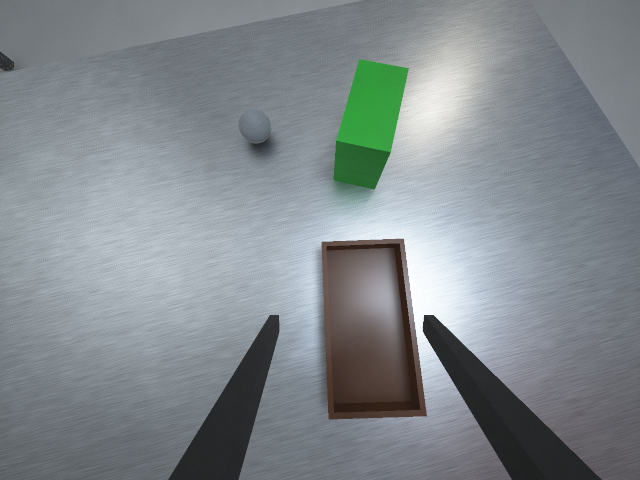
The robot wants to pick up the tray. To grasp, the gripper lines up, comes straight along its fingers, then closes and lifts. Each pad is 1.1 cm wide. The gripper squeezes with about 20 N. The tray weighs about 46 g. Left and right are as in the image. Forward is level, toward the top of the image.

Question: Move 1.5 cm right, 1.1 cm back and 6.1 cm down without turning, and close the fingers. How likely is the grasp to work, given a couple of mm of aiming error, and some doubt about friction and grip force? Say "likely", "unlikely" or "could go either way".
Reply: could go either way

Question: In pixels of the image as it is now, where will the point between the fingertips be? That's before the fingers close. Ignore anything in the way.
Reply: (362, 331)

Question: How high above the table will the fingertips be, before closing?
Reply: 1.2 cm
